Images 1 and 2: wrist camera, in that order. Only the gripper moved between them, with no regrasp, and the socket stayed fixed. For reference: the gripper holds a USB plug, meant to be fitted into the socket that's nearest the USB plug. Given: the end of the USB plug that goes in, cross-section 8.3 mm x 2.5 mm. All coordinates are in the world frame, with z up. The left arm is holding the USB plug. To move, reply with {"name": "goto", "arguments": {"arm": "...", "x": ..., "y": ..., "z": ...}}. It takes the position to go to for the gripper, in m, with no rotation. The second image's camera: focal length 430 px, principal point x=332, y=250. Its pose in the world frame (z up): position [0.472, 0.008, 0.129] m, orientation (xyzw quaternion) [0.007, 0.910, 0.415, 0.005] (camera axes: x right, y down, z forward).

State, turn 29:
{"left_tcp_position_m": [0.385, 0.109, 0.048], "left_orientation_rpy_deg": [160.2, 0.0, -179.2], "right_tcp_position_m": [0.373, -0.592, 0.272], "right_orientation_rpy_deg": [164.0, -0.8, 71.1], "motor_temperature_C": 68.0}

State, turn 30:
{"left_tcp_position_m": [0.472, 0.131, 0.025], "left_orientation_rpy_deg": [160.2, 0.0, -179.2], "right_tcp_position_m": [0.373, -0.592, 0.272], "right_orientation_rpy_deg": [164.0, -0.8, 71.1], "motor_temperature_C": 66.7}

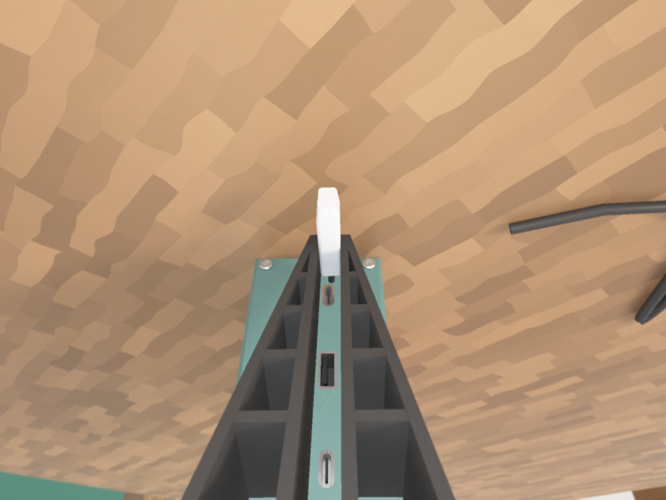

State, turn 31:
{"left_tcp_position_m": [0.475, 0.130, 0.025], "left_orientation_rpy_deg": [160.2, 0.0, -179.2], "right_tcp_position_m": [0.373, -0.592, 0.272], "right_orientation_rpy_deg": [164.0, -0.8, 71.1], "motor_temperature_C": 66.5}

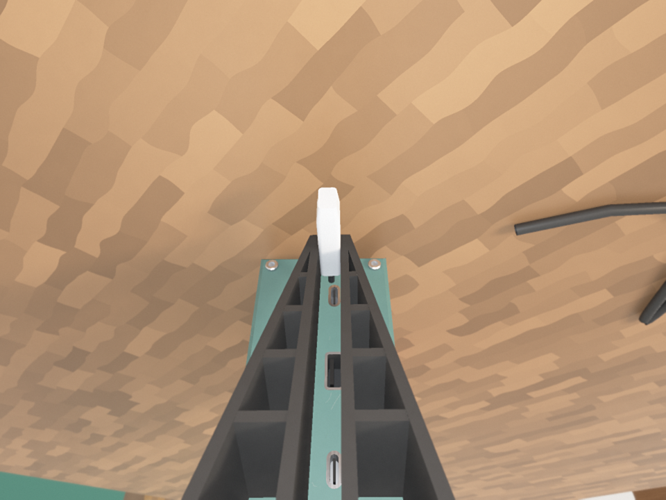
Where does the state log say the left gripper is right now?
[0.475, 0.130, 0.025]
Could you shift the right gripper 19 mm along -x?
{"name": "goto", "arguments": {"arm": "right", "x": 0.354, "y": -0.592, "z": 0.272}}
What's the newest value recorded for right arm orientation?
[164.0, -0.8, 71.1]
